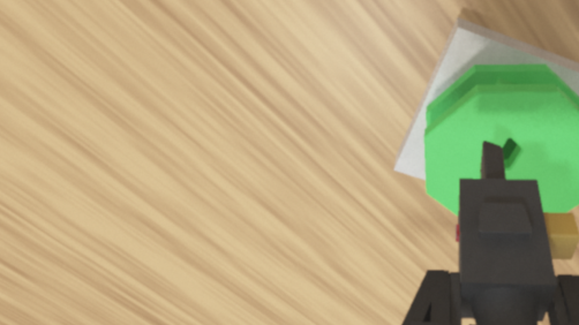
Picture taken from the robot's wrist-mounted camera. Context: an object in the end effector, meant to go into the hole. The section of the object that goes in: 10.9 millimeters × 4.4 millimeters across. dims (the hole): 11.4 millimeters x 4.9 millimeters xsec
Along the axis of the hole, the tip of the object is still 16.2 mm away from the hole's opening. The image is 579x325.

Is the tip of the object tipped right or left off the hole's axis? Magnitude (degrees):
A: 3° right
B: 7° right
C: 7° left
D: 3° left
A
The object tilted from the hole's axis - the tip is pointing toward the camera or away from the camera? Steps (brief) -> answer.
Tip at (491, 155)
30 mm back along its center line: (504, 298)
If it were straight, that would be at (508, 276)
The difference has a component of 26.0 px away from the camera
At about 3.99 px/mm, that's 26.0 / 3.99 = 6.5 mm
Its rear end leans asin(6.5 / 30) = 13° that way, so its tip points toward the camera
So: Toward
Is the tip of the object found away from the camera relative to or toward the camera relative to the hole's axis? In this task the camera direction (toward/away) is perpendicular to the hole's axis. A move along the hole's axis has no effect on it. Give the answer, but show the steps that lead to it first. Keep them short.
Tip at (491, 155), hole at (507, 156)
Gap along the axis ≈ 16.2 mm
Pushed straight in, it lands at (485, 114)
Its miss has a component of 44.8 px toward the camera
Scale that way ≈ 3.09 px/mm
Offset = 44.8 / 3.09 = 14.5 mm
So: Toward
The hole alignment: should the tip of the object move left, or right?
Right
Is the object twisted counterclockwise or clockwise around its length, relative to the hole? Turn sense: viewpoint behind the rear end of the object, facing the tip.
Counterclockwise
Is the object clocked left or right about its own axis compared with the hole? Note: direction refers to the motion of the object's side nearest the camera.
Left
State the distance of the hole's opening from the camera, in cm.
11.9 cm
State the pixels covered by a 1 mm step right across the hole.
3.8
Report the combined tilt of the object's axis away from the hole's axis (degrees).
13°
